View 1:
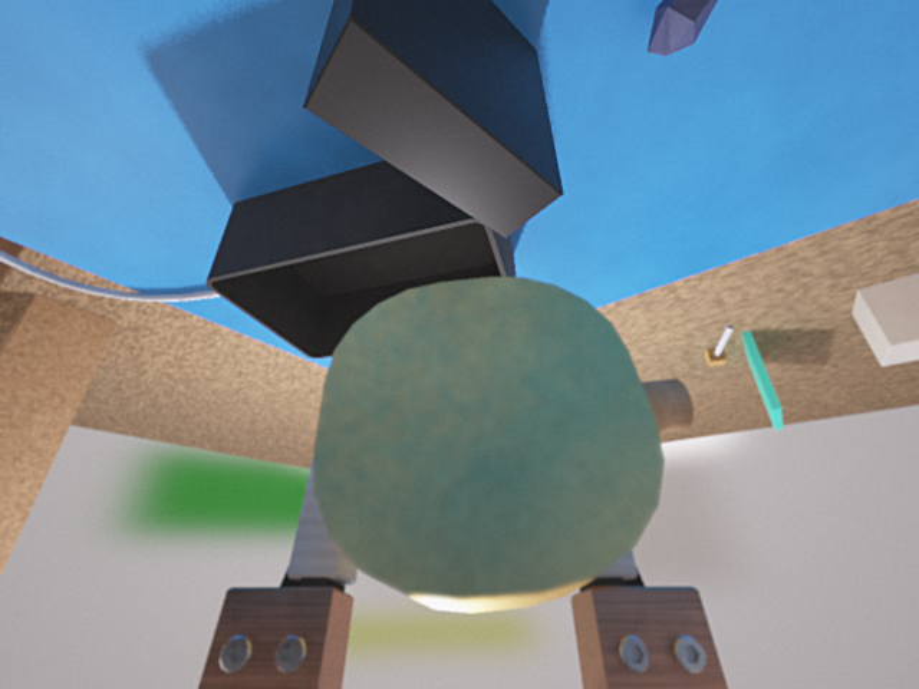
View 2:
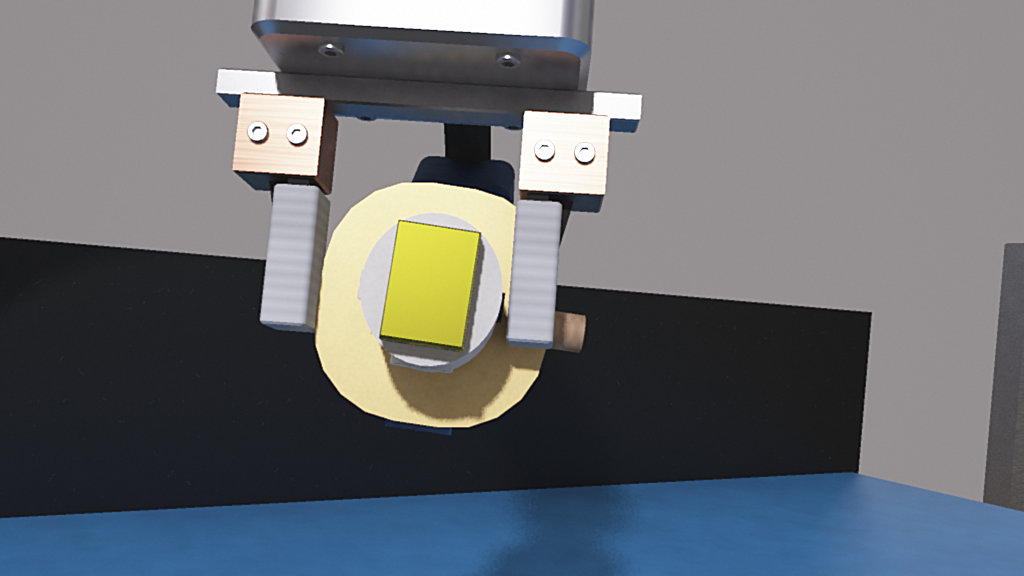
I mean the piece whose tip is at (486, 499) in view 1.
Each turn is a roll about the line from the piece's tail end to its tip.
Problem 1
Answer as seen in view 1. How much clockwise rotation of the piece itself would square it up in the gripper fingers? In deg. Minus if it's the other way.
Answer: +4
